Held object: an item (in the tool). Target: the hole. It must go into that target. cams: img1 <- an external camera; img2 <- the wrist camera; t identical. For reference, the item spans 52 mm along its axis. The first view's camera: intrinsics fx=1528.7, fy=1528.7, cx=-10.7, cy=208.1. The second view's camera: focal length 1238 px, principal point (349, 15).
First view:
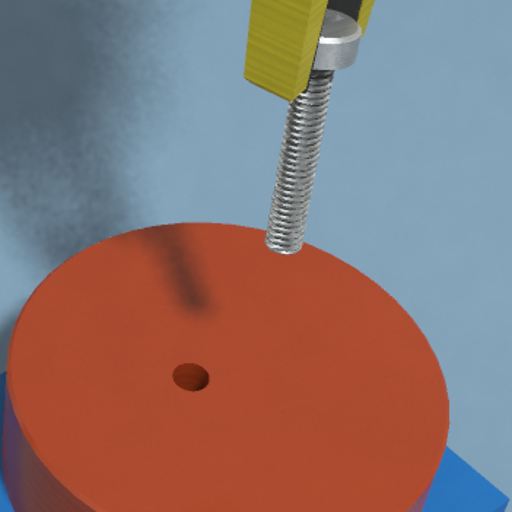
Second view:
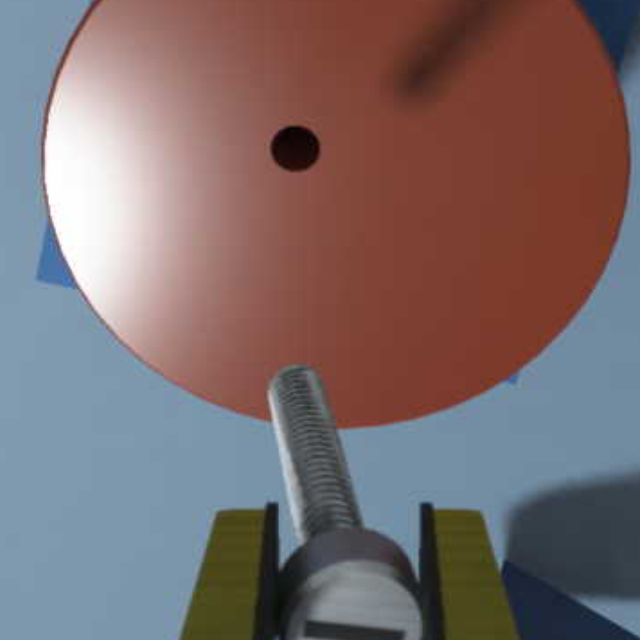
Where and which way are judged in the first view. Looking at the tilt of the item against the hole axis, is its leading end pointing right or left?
right
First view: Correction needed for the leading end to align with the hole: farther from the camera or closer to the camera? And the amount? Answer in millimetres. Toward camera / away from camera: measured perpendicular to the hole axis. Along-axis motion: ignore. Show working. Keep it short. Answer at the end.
The first view: leading end at (283, 245), hole at (191, 377)
The second view: leading end at (295, 388), hole at (295, 148)
Let g be the gap along the axis, d the offset away from the first view's camera, and s the offset to the right in the first view
s ≈ 14.0 mm
In the first view it looks 31.1 mm out along the axis: 0.67 g + 0.75 d - 0.02 s = 31.1
In the second view it looks 33.2 mm out along the axis: 0.39 g - 0.46 d + 0.8 s = 33.2
Solving: g = 51.5 mm, d = -4.2 mm
=> 4.2 mm farther
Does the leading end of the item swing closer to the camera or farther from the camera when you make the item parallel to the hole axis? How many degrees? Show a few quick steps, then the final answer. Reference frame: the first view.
If it were straight, the item would be seen about 47° from end-on
It's seen about 58° from end-on
Its back end leans 58 - 47 = 11° farther from the camera, so its leading end points closer to the camera
=> 11 degrees farther
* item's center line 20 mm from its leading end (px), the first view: (297, 163)
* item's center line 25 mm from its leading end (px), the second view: (319, 486)
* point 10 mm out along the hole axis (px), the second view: (293, 171)
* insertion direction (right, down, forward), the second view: [0.00, -0.28, 0.96]
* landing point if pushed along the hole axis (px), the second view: (307, 223)
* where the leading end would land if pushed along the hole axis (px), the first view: (247, 403)
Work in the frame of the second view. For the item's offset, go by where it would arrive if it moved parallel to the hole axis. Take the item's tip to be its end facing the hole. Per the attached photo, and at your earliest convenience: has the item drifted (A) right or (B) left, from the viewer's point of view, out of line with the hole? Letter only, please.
A
